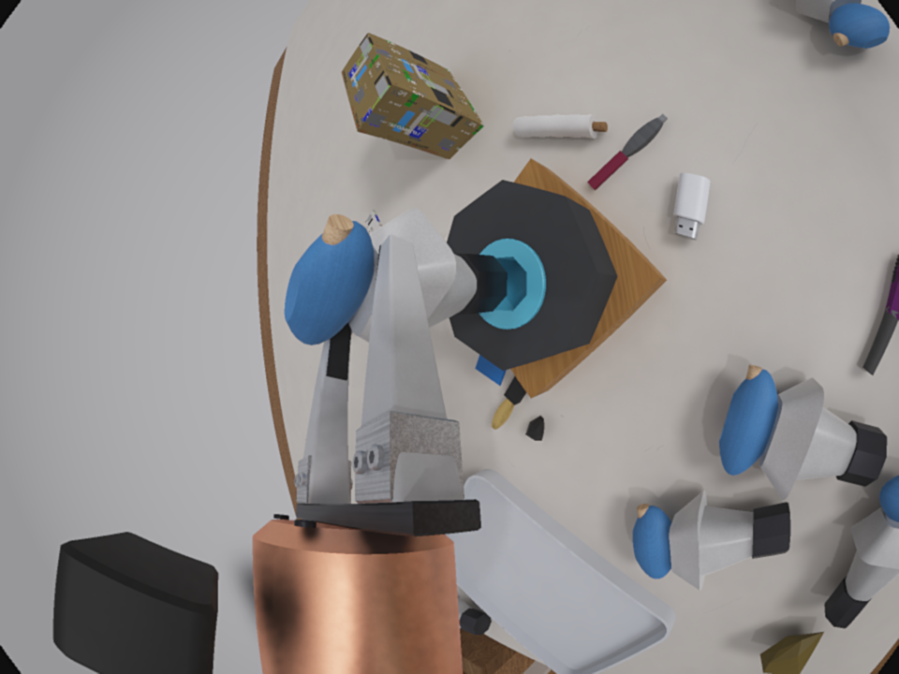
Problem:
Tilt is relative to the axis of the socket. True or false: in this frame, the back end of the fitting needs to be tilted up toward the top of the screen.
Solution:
True
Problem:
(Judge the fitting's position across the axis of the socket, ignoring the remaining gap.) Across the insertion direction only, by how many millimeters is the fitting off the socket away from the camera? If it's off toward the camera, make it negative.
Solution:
+2 mm
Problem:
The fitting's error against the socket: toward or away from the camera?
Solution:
Away
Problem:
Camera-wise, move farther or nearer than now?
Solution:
Nearer
